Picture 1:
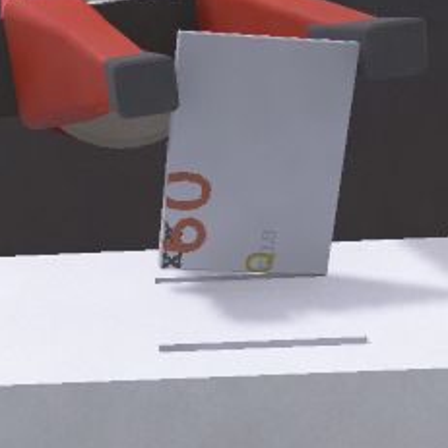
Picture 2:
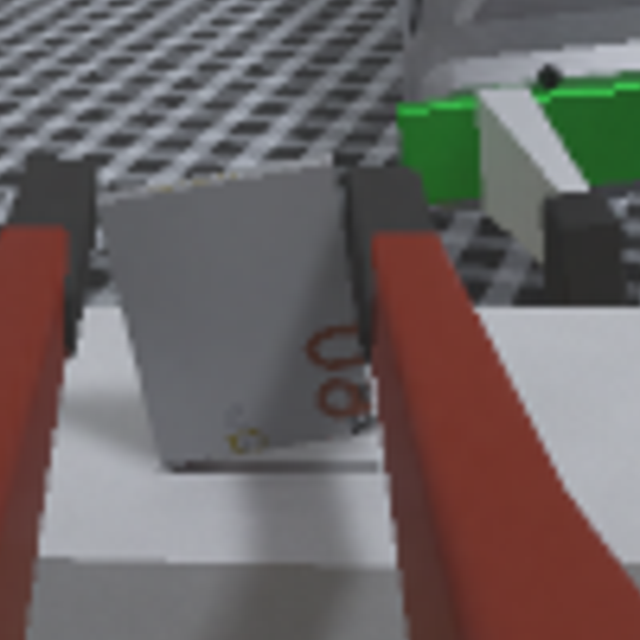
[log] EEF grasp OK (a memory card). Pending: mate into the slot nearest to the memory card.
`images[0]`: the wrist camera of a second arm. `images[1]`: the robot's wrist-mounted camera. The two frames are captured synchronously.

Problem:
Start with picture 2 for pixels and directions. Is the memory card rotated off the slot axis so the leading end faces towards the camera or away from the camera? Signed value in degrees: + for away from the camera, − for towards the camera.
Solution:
-1

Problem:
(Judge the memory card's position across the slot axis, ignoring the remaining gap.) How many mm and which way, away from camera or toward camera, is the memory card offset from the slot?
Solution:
1.9 mm away from the camera.

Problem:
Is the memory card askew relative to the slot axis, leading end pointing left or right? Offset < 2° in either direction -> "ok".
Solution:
right

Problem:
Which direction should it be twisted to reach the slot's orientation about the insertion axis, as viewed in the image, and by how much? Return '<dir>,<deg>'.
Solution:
clockwise,7

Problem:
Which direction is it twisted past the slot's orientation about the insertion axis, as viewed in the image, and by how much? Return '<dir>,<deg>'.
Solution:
counterclockwise,7
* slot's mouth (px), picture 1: (240, 277)
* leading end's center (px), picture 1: (242, 270)
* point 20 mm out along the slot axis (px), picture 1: (239, 137)
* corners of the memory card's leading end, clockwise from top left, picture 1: (157, 265), (322, 271), (326, 275), (159, 269)
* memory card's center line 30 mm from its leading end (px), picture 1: (267, 52)
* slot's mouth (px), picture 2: (269, 466)
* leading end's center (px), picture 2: (269, 445)
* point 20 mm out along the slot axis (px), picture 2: (257, 303)
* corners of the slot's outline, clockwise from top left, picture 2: (160, 458), (382, 461), (381, 474), (156, 471)
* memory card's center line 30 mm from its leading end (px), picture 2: (216, 195)
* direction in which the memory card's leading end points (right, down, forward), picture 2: [0.15, 0.90, 0.40]
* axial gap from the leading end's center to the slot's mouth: 1.6 mm
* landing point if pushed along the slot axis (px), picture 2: (270, 457)
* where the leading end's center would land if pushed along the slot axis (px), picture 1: (242, 280)
